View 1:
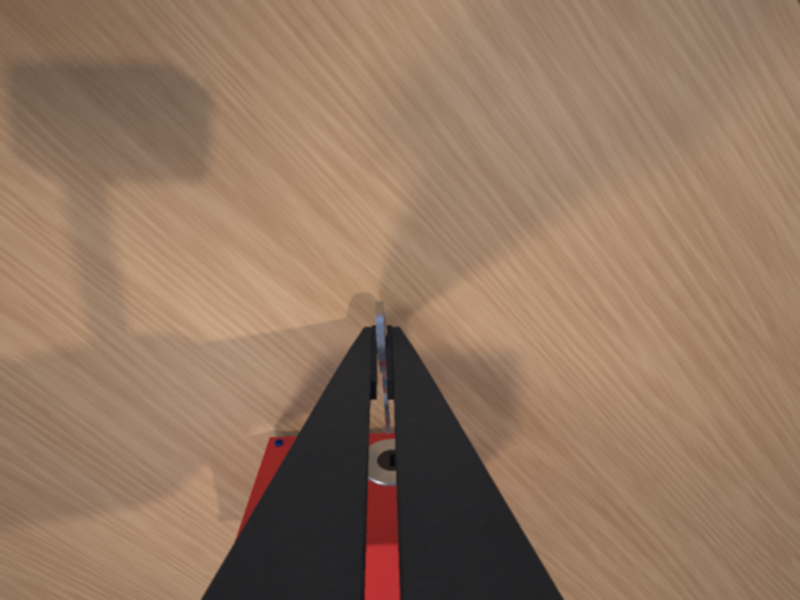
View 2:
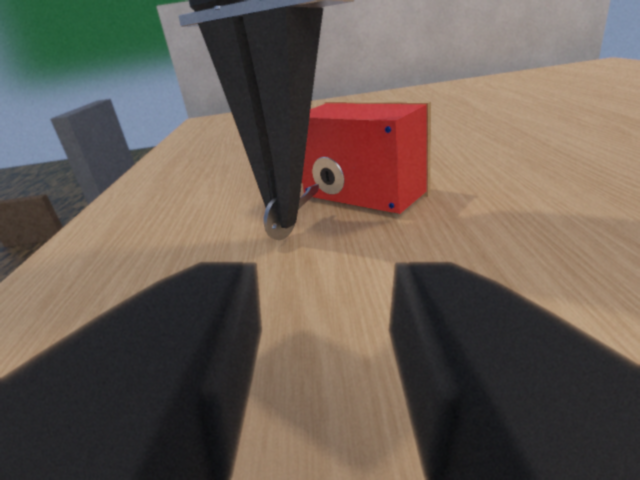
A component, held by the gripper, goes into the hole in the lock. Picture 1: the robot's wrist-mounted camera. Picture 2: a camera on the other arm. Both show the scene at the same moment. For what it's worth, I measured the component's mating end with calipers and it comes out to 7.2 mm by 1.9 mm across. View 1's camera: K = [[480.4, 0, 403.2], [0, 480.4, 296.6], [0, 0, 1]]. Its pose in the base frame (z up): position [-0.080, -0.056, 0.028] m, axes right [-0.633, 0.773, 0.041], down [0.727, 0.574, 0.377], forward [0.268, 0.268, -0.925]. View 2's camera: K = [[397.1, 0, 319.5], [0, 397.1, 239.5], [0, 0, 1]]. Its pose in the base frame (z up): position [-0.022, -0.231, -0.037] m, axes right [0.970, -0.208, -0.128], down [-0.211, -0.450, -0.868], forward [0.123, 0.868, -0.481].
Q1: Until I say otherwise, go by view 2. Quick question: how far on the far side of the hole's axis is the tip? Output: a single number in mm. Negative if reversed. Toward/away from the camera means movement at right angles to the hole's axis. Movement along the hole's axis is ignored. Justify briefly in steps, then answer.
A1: View 2: tip at x=317, y=185, hole at x=327, y=176
View 1: tip at x=388, y=432, hole at x=392, y=459
Let g be the gap along the axis, d the offset away from view 2's camera, and s the offset downward in view 2
s ≈ 2.0 mm
In view 2 it looks 8.7 mm out along the axis: 0.69 g + 0.72 d = 8.7
In view 1 it looks -1.4 mm across the axis (right is positive): 0.87 d - 0.5 s = -1.4
Solving: g = 13.1 mm, d = -0.5 mm
Answer: -0.5

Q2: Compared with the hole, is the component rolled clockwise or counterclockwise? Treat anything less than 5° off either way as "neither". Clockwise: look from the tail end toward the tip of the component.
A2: neither

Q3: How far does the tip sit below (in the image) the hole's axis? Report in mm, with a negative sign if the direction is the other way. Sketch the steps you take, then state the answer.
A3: Tip at x=317, y=185, hole at x=327, y=176
Gap along the axis ≈ 13.1 mm
Pushed straight in, it lands at x=329, y=178
Its miss has a component of 2.8 px down in the image
Scale that way ≈ 1.42 px/mm
Offset = 2.8 / 1.42 = 2.0 mm
Answer: 2.0

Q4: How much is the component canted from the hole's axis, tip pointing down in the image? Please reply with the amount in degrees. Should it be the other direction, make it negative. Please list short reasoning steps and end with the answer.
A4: Tip at x=317, y=185
50 mm back along its center line: x=272, y=225
If it were straight, that would be at x=267, y=214
The difference has a component of 11.7 px down in the image
At about 1.65 px/mm, that's 11.7 / 1.65 = 7.1 mm
Its tail end leans asin(7.1 / 50) = 8° that way, so its tip points up in the image
Answer: -8
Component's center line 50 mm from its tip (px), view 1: x=380, y=316
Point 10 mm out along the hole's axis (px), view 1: x=392, y=440
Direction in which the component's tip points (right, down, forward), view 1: [0.06, 0.97, 0.25]
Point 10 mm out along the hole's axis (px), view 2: x=318, y=181
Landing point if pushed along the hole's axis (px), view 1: x=389, y=457
